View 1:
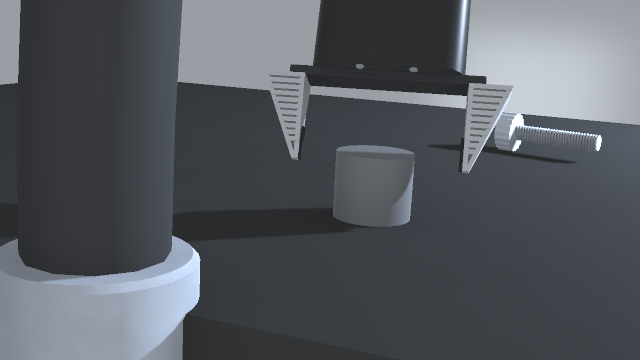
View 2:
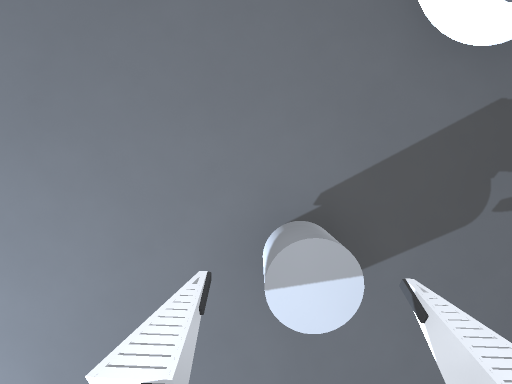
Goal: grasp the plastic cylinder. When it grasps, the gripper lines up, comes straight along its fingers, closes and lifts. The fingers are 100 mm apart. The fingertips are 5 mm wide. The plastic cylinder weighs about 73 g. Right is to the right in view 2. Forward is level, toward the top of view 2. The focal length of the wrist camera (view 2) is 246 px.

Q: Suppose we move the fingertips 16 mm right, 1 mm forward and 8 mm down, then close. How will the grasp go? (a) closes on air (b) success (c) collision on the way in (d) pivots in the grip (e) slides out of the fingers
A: b

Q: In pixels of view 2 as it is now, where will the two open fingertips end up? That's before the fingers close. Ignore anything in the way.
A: (243, 267) and (420, 274)

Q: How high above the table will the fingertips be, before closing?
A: 26 mm
